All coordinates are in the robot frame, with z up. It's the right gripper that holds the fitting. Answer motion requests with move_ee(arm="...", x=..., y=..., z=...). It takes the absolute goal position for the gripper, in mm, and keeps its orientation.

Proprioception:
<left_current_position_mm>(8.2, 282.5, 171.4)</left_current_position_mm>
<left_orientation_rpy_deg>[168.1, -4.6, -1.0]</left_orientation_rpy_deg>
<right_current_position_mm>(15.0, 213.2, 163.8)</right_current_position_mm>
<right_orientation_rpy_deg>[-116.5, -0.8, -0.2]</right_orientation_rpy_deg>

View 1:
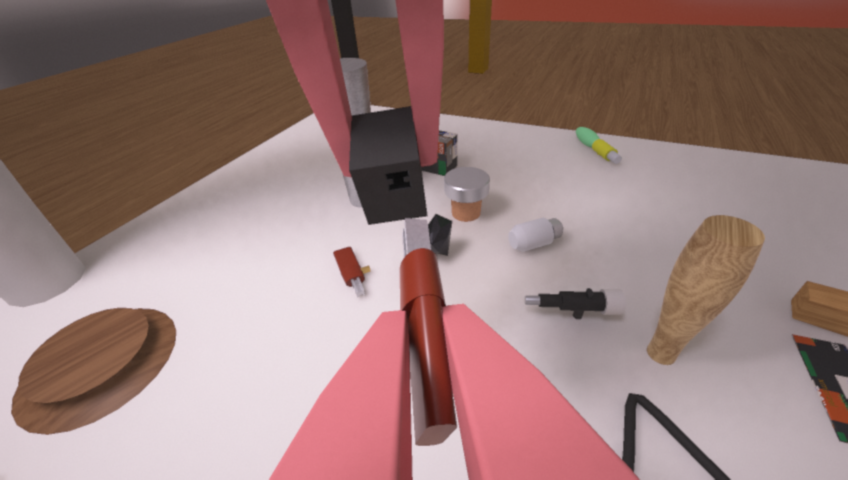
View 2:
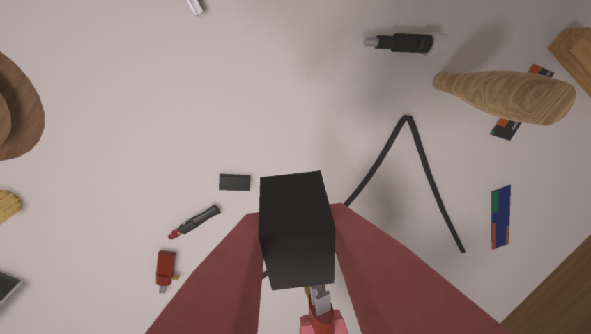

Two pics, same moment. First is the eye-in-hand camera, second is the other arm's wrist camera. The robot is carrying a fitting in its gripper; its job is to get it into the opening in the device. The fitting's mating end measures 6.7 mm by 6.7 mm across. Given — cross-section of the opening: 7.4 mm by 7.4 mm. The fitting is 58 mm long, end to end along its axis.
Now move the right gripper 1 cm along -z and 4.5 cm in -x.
move_ee(arm="right", x=-30.0, y=213.2, z=153.8)

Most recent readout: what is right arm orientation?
[-116.5, -0.8, -0.2]
